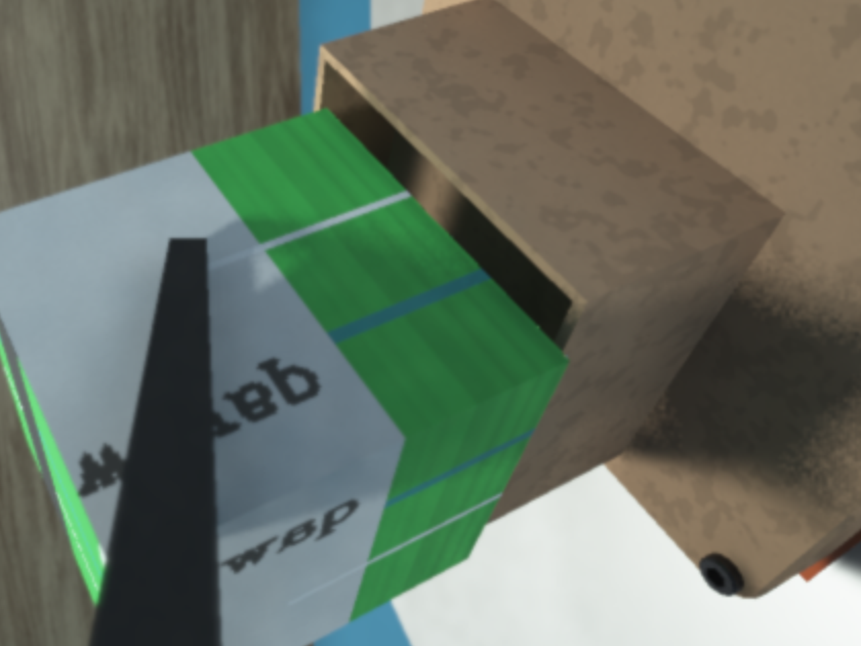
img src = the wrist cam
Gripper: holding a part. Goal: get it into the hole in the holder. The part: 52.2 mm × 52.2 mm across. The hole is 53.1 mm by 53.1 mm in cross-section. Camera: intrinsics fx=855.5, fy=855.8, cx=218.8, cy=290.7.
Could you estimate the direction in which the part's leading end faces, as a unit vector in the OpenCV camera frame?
[0.89, -0.34, 0.30]
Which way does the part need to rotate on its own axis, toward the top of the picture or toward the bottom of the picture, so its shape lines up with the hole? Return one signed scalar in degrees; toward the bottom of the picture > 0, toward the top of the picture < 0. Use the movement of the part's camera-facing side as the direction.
0.0
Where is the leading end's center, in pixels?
(400, 340)
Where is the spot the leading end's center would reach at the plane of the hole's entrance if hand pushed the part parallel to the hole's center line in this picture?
(412, 334)
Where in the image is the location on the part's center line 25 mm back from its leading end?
(256, 401)
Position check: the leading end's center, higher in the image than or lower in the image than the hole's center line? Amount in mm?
6.1 mm lower
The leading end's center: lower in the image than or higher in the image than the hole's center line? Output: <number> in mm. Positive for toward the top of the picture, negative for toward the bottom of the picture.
-6.1
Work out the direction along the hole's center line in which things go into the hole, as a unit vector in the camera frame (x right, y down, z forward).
[0.89, -0.34, 0.30]
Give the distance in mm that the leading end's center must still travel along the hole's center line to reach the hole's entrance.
2.3 mm
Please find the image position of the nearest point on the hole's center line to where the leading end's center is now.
(386, 301)
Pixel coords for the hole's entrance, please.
(399, 296)
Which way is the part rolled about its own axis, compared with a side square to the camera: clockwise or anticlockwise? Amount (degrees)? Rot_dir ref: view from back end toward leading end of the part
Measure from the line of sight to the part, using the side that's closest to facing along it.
30.0 degrees anticlockwise
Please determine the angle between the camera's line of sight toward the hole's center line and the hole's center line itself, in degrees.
61.8
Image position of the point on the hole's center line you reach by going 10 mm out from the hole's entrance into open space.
(344, 319)
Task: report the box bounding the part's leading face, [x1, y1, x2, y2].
[301, 107, 570, 558]
